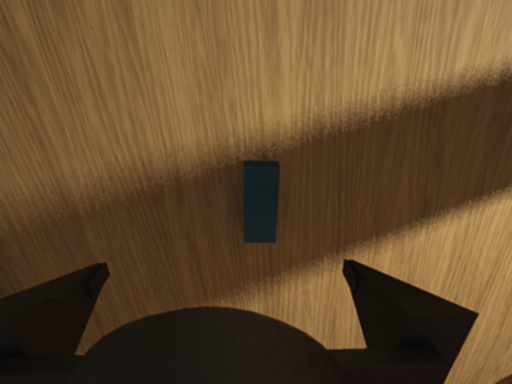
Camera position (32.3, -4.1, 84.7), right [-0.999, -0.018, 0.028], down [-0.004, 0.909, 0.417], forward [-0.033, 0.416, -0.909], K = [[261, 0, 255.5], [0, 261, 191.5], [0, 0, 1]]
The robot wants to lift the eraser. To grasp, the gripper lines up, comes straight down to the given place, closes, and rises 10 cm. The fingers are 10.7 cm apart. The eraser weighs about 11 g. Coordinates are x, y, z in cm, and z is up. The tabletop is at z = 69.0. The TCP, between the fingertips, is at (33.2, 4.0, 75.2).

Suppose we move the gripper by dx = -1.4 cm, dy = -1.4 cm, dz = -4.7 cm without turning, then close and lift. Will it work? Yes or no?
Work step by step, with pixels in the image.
Open fingertips: (166, 196) and (344, 194)
Their height above the table: 1.5 cm
Way in: clear.
Between the pads: nothing. They close 0.4 cm short of it.
Answer: No
